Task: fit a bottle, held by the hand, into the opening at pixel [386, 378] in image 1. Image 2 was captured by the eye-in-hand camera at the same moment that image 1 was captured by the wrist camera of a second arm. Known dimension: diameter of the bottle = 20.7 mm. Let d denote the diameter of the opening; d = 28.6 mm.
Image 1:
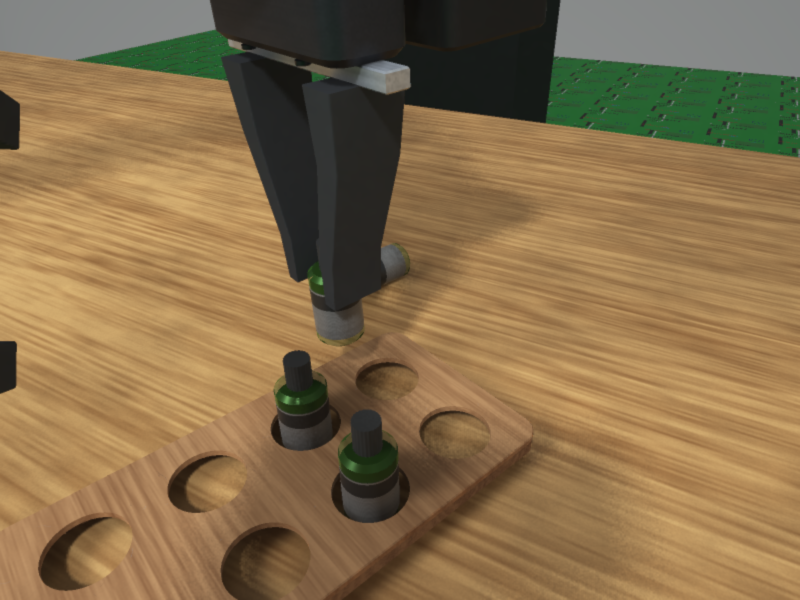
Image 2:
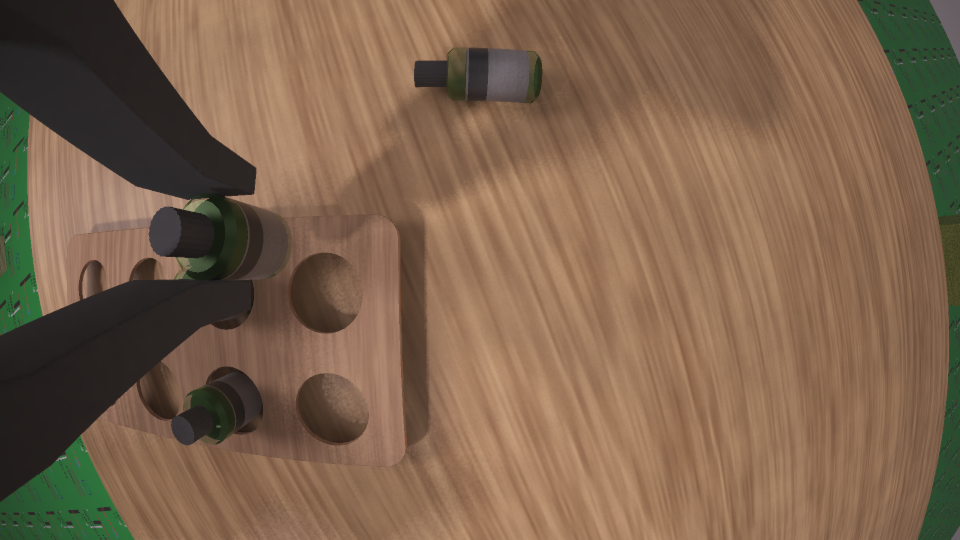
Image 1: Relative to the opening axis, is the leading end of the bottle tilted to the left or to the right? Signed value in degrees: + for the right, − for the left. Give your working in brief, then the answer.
Leading end at (341, 334)
10 mm back along its center line: (338, 315)
If it were straight, that would be at (339, 315)
The difference has a component of 0.7 px to the left
At about 2.37 px/mm, that's 0.7 / 2.37 = 0.3 mm
Its back end leans asin(0.3 / 10) = 2° that way, so its leading end points to the right
=> 2
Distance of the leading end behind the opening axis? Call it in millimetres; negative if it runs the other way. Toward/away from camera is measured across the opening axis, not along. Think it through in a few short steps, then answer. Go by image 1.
Image 1: leading end at (341, 334), opening at (386, 378)
Image 2: leading end at (266, 245), opening at (324, 293)
Let g be the gap along the axis, d the offset away from image 1's camera, and s the offset to the right in image 1
s ≈ -18.8 mm
In image 1 it looks 19.6 mm out along the axis: 0.75 g + 0.66 d + 0.03 s = 19.6
In image 2 it looks 16.2 mm out along the axis: 0.33 g - 0.65 d - 0.68 s = 16.2
Solving: g = 21.8 mm, d = 5.8 mm
=> 5.8
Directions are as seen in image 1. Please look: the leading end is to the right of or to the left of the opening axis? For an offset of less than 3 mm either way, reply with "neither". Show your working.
Leading end at (341, 334), opening at (386, 378)
Gap along the axis ≈ 21.7 mm
Pushed straight in, it lands at (344, 372)
Its miss has a component of 41.8 px to the left
Scale that way ≈ 2.22 px/mm
Offset = 41.8 / 2.22 = 18.8 mm
=> left
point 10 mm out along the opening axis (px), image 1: (386, 360)
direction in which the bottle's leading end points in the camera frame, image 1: [0.05, 0.82, 0.57]
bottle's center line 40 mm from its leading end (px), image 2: (182, 233)
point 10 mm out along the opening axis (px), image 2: (314, 294)
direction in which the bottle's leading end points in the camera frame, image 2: [-0.02, 0.01, 1.00]
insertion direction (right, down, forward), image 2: [-0.06, 0.01, 1.00]
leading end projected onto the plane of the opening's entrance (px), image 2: (293, 249)
